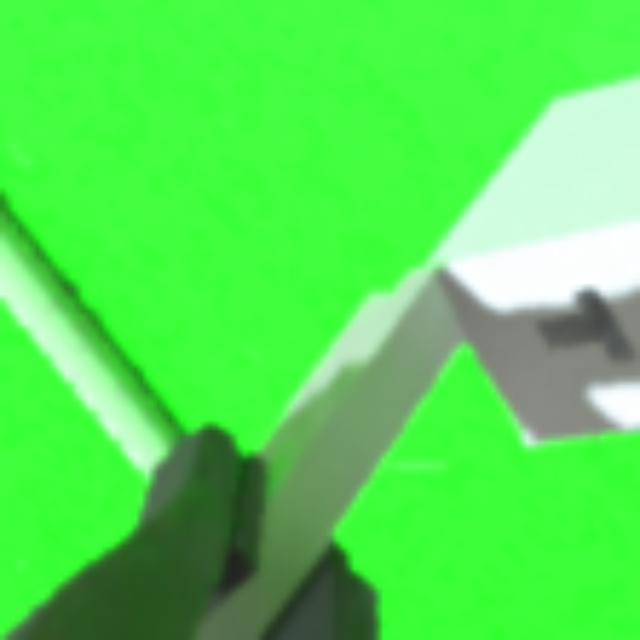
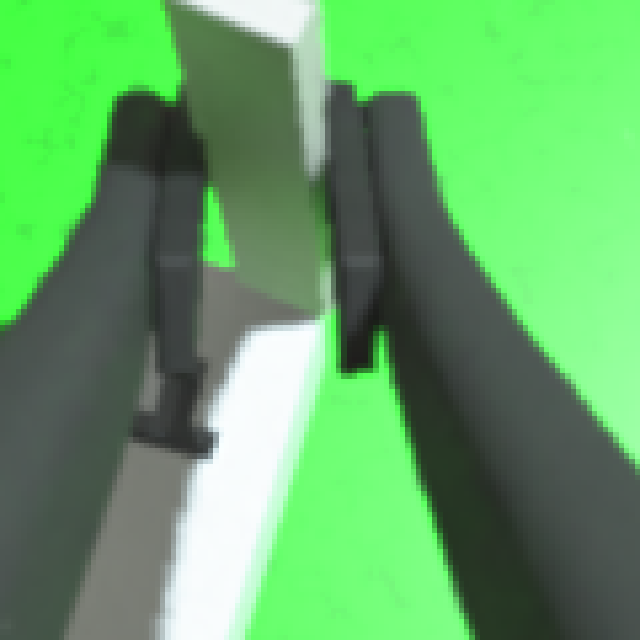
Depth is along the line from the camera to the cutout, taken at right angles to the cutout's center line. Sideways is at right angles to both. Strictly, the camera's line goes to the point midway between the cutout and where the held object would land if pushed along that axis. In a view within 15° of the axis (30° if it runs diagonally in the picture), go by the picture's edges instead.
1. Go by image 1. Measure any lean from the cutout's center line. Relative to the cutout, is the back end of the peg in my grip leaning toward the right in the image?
Yes
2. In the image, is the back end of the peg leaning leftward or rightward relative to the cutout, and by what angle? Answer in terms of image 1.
Rightward, 2°
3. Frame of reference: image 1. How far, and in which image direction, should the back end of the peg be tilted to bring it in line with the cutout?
2° to the left
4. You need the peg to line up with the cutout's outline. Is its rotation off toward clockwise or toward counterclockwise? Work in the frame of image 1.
It's off toward clockwise.
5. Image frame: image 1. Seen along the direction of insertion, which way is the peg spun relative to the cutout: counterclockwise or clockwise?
It's spun clockwise.
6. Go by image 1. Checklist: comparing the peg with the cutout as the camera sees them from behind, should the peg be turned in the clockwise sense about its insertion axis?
No
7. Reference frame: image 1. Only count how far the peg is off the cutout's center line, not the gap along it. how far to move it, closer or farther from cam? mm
closer, 9.0 mm
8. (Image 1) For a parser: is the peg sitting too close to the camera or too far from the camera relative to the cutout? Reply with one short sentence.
It is too far from the camera.
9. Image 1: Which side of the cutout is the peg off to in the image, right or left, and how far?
Left, 14.0 mm
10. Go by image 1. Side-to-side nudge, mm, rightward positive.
14.0 mm
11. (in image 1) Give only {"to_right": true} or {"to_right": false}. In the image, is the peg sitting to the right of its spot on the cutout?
{"to_right": false}
